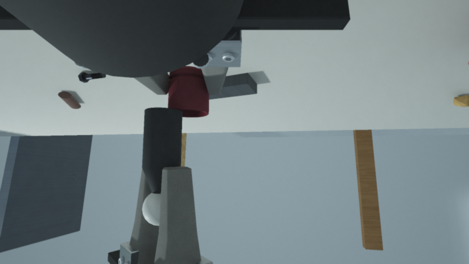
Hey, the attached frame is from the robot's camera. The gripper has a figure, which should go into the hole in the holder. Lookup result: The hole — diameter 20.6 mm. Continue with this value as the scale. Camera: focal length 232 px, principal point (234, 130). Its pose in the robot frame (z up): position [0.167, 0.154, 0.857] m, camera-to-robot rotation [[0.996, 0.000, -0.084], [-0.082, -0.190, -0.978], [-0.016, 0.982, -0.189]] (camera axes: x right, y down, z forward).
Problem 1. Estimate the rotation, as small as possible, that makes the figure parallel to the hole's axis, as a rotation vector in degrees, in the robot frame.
[-3, 1, 0]
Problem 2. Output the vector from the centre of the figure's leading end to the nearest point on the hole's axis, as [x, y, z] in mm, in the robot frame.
[10.5, -11.1, -0.6]
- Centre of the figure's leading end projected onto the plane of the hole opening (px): (164, 109)
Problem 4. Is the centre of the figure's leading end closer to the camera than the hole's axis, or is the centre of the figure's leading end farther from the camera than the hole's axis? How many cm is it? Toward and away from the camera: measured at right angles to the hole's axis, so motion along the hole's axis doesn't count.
Hard to tell from this view: probably between 1.10 cm closer and 0.10 cm farther. I'd look again from closer, or from another side.
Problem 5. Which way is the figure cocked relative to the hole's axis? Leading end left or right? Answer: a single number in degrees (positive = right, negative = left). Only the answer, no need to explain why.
0
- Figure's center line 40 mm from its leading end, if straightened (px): (160, 186)
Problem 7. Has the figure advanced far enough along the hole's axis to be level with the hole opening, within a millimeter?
Yes
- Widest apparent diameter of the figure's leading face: 36 px
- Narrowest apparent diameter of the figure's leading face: 6 px
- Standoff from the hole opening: 0.07 cm
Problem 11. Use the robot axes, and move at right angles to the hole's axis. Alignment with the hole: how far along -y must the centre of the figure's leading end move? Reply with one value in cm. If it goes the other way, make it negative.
1.11
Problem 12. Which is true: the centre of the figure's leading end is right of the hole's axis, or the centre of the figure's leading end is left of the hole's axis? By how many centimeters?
Left, 1.35 cm
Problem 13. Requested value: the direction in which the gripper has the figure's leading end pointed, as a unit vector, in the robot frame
[0.00, 0.10, -1.00]
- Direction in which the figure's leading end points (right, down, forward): [0.01, -1.00, 0.09]
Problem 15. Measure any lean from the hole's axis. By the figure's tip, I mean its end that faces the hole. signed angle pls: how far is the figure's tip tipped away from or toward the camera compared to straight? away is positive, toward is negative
-3°
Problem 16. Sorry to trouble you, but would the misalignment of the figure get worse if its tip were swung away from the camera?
No
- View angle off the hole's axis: 78 degrees
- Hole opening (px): (188, 113)
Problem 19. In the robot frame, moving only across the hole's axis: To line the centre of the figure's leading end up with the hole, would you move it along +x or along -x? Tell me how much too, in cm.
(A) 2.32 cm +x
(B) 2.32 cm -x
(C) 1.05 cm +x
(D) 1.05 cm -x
C
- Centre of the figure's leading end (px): (163, 110)
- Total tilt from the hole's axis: 3 degrees
